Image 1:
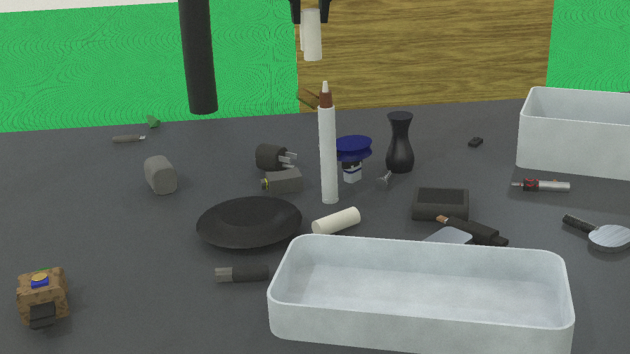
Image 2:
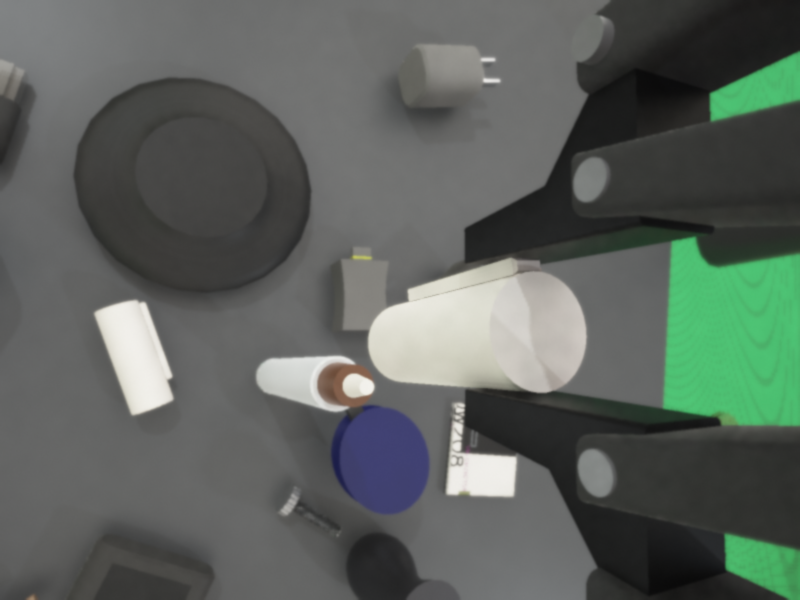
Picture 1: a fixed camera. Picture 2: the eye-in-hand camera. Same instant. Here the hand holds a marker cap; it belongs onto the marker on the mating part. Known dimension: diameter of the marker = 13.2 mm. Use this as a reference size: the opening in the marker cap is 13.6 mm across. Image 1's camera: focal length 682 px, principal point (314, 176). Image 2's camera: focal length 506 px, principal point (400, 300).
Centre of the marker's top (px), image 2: (366, 387)
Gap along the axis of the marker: 23.4 mm
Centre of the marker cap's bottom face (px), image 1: (313, 58)

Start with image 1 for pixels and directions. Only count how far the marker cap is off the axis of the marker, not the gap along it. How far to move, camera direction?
2.5 mm away from the camera.
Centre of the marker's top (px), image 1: (325, 81)
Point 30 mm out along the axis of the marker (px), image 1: (323, 50)
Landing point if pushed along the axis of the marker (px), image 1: (314, 82)
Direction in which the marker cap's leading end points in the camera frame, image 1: [0.05, 0.90, 0.43]
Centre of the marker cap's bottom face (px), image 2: (403, 343)
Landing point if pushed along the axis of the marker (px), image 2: (366, 346)
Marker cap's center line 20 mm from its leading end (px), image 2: (448, 339)
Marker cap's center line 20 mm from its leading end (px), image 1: (312, 38)
